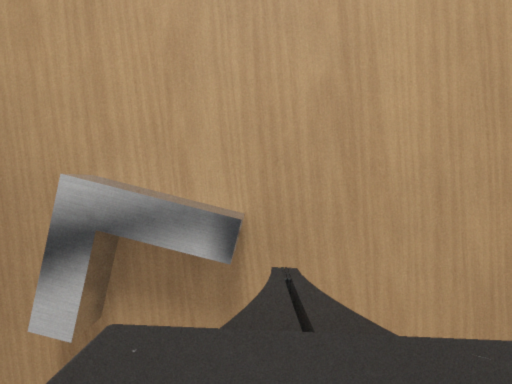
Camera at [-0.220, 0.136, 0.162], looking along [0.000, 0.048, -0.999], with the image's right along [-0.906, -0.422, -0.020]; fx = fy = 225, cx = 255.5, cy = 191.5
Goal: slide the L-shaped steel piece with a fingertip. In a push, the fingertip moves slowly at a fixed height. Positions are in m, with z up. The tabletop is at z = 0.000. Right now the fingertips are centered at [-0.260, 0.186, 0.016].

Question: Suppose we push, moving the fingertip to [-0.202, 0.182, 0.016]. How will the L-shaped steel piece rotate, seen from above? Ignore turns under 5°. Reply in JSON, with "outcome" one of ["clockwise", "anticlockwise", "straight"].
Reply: {"outcome": "anticlockwise"}

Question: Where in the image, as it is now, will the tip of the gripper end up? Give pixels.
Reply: [206, 233]

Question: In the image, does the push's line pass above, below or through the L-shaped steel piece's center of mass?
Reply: Above it
